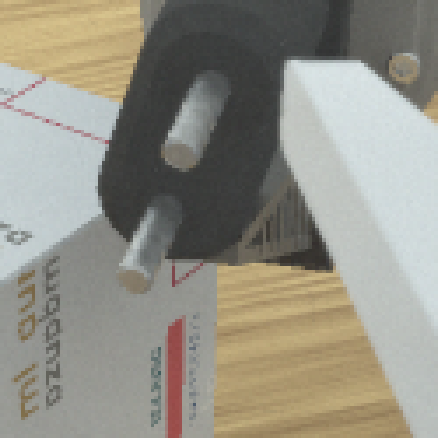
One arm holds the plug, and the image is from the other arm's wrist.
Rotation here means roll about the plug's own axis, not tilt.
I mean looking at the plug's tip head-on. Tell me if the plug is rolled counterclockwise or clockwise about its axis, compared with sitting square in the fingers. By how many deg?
clockwise, 17 degrees

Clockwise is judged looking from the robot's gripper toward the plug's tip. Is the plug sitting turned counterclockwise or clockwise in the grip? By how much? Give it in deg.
counterclockwise, 17 degrees

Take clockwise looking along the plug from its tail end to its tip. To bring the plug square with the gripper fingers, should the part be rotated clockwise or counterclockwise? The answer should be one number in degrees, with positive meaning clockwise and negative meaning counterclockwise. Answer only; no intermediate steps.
+17
